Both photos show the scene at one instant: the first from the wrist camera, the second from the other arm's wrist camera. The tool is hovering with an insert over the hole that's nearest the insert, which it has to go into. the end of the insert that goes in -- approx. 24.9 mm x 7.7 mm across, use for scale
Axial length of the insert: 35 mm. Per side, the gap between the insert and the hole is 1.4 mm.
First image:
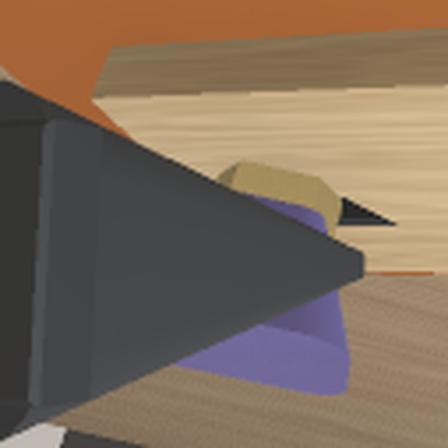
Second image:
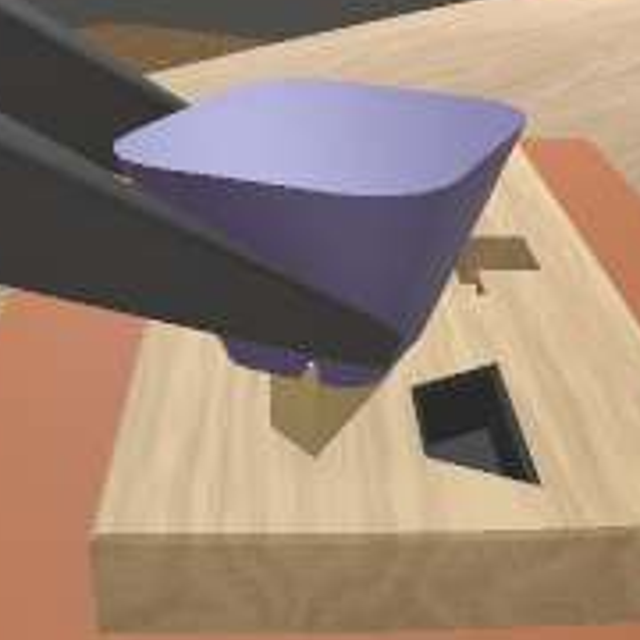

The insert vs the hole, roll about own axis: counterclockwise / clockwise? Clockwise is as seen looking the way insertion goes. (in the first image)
clockwise
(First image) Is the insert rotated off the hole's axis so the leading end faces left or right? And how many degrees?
1 deg right
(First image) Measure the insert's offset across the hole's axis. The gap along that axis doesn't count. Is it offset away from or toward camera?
Toward
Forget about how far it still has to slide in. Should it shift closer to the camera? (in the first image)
No
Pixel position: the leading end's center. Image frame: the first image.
[281, 177]
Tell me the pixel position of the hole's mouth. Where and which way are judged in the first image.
[316, 211]
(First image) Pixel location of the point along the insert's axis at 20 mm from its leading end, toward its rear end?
[252, 271]
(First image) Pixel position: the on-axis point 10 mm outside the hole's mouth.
[305, 255]
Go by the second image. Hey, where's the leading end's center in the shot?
[327, 408]
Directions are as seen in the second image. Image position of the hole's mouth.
[467, 419]
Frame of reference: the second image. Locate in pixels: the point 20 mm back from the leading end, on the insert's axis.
[329, 254]
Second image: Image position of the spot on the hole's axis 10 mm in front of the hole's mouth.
[472, 345]
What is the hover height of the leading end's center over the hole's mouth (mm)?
1.3
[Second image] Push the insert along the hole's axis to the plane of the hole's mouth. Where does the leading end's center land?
[327, 417]
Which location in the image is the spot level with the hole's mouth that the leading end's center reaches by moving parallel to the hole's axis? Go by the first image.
[283, 171]
